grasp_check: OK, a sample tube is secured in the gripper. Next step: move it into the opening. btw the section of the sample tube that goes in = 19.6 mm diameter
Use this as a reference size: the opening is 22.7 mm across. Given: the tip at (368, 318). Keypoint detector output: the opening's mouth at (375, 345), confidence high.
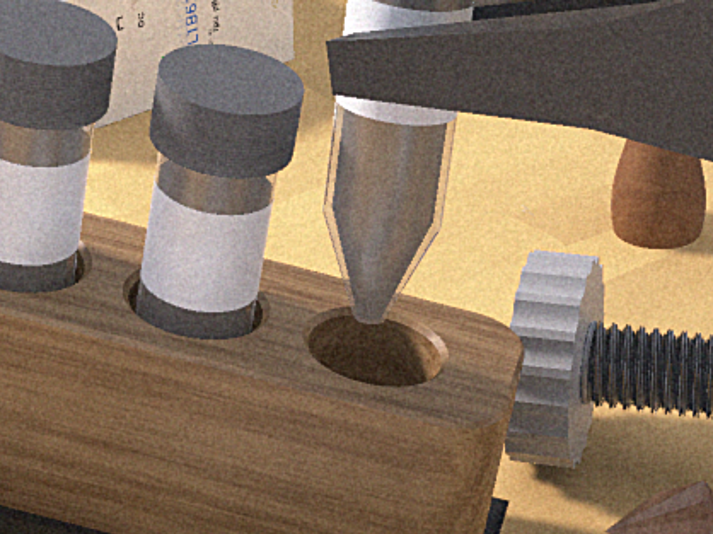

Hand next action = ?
Tilt the sample tube's rear end 3° to the right and 10° nearer to the camera, pivoting on its tip. Move the sample tube 2.0 mm to the right and 3.9 mm further from the camera. Then push it straight in.
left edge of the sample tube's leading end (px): (354, 316)
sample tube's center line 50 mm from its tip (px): (408, 23)
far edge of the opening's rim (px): (382, 312)
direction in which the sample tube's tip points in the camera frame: [-0.15, 0.88, 0.44]
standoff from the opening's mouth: 7.2 mm
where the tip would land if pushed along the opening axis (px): (361, 355)
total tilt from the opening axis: 10°
